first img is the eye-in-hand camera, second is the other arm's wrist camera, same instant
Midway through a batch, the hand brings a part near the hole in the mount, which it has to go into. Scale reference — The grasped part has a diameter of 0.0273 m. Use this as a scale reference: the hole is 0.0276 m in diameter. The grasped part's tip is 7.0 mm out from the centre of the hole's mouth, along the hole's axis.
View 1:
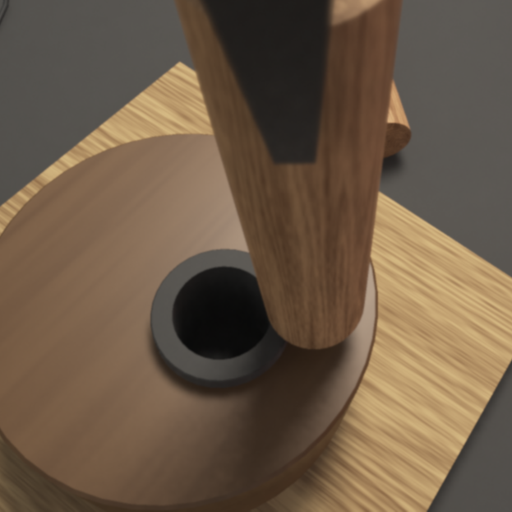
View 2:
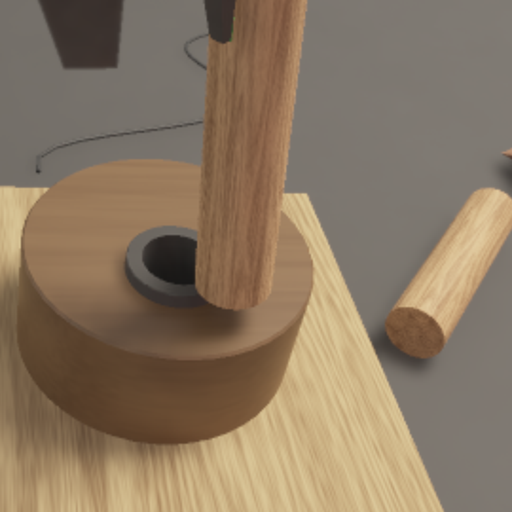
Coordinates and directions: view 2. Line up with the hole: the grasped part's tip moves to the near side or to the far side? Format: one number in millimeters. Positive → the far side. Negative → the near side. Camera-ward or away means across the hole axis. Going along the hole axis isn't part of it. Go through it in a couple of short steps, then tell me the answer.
View 2: leading end at (233, 283), hole at (178, 259)
View 1: leading end at (315, 300), hole at (222, 311)
Let g be the gap along the axis, d the offset away from view 2's camera, and s the offset to the right in view 2
s ≈ 21.5 mm
In view 2 it looks -4.4 mm out along the axis: 0.75 g + 0.66 d - 0.03 s = -4.4
In view 1 it looks -0.7 mm out along the axis: 0.37 g + 0.85 d + 0.38 s = -0.7
Solving: g = 6.8 mm, d = -13.4 mm
Final answer: 13.4
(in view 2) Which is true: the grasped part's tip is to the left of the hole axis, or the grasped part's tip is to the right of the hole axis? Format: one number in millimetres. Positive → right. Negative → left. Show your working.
Leading end at (233, 283), hole at (178, 259)
Gap along the axis ≈ 7.0 mm
Pushed straight in, it lands at (229, 297)
Its miss has a component of 58.5 px right
Scale that way ≈ 2.72 px/mm
Offset = 58.5 / 2.72 = 21.5 mm
Final answer: 21.5
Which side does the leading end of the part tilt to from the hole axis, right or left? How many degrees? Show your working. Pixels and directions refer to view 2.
Leading end at (233, 283)
50 mm back along its center line: (243, 166)
If it were straight, that would be at (261, 171)
The difference has a component of 18.5 px left
At about 3.12 px/mm, that's 18.5 / 3.12 = 5.9 mm
Its back end leans asin(5.9 / 50) = 7° that way, so its leading end points right
Final answer: right, 7°
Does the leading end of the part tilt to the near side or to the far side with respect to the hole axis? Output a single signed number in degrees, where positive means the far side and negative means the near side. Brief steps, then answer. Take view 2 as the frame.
If it were straight, the part would be seen about 48° from end-on
It's seen about 49° from end-on
Its back end leans 49 - 48 = 1° to the far side, so its leading end points to the near side
Final answer: -1
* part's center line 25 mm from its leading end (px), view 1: (312, 265)
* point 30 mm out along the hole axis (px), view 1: (217, 264)
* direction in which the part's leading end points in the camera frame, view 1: [-0.01, 0.48, 0.88]
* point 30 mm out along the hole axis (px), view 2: (190, 196)
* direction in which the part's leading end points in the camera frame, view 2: [-0.01, 0.83, 0.56]
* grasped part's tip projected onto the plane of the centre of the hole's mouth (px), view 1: (313, 309)
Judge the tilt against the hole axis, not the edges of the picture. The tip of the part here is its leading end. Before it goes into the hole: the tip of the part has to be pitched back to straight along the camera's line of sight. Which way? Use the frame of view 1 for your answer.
Toward the lens
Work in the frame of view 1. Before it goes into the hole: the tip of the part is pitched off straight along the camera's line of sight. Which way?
Away from the lens
